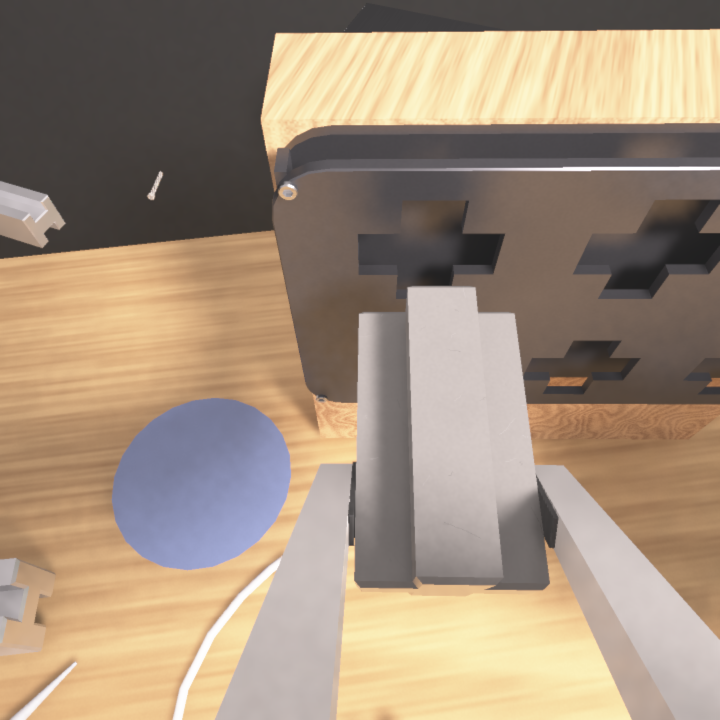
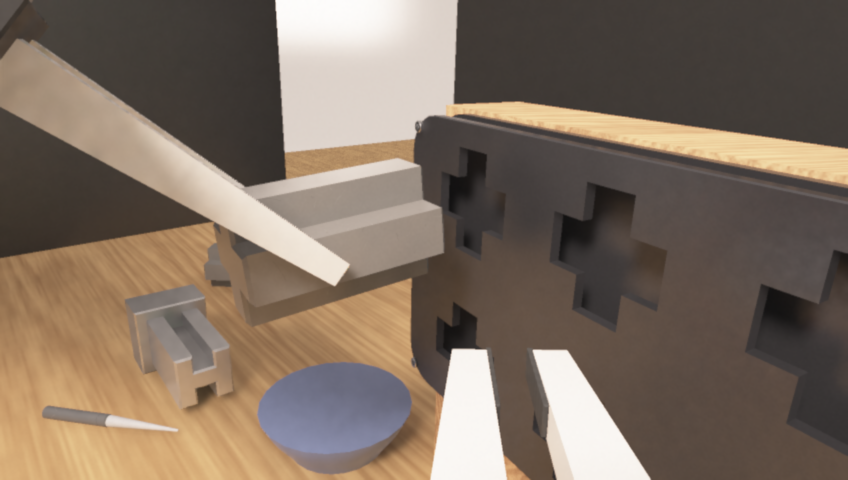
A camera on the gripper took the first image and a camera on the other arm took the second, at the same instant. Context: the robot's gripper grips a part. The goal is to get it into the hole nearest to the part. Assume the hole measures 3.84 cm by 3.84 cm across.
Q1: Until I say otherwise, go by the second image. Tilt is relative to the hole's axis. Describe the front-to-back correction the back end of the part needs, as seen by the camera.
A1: Leaning toward the camera

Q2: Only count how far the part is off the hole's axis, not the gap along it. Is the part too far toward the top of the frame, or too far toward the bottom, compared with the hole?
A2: Too far toward the bottom

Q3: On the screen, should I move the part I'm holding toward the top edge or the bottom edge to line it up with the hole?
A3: top

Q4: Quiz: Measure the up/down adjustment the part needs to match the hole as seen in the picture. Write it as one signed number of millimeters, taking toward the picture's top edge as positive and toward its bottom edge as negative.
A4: +1 mm

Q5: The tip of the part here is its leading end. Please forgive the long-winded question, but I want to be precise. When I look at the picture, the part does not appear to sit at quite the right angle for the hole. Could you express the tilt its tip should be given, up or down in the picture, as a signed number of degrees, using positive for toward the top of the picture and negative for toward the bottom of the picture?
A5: -5°
